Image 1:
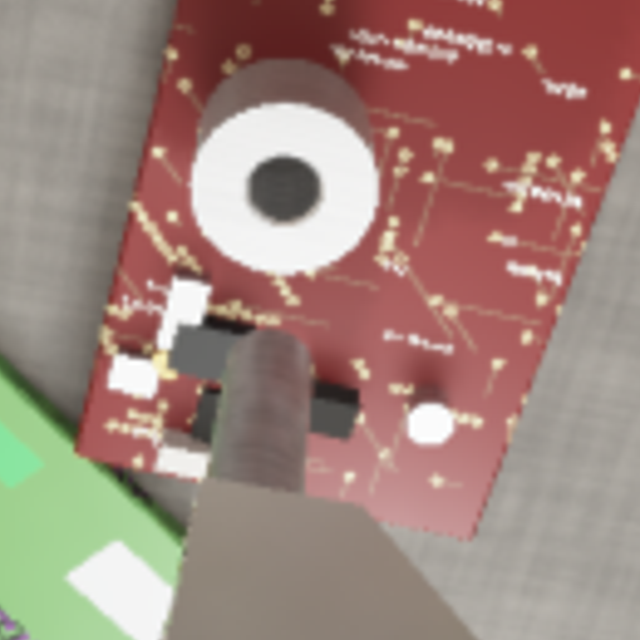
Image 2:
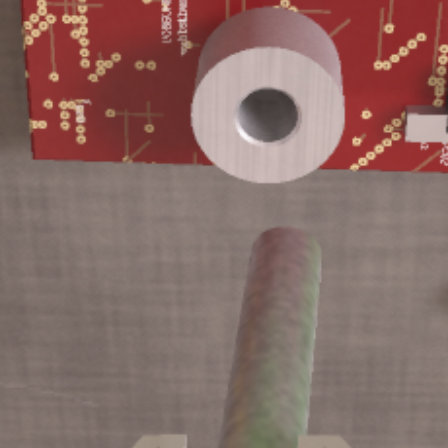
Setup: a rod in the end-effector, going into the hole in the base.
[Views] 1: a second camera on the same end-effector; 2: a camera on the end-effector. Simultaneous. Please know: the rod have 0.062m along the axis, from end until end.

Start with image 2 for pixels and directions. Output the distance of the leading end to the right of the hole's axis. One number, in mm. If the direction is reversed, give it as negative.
3
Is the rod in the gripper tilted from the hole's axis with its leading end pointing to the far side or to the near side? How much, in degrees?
4° to the near side
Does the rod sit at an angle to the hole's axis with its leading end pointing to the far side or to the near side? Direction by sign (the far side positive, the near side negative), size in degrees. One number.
-4
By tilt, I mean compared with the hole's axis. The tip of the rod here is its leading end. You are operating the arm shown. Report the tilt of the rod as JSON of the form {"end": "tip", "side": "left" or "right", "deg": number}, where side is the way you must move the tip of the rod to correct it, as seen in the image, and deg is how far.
{"end": "tip", "side": "left", "deg": 4}
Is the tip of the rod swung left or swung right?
It's swung right.
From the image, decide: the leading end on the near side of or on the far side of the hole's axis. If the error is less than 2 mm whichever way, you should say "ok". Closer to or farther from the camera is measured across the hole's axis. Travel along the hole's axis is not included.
ok
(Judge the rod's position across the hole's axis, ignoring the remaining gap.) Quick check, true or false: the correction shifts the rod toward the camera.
True
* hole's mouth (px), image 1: [284, 190]
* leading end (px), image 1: [269, 367]
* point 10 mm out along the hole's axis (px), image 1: [283, 229]
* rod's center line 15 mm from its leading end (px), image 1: [259, 446]
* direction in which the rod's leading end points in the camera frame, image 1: [0.08, -0.33, 0.94]
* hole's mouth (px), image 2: [267, 117]
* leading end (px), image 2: [286, 255]
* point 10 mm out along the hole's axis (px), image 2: [266, 150]
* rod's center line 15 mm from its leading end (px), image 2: [275, 339]
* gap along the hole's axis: 34 mm
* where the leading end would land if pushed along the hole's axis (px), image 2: [286, 121]
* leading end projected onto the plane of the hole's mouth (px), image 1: [273, 209]
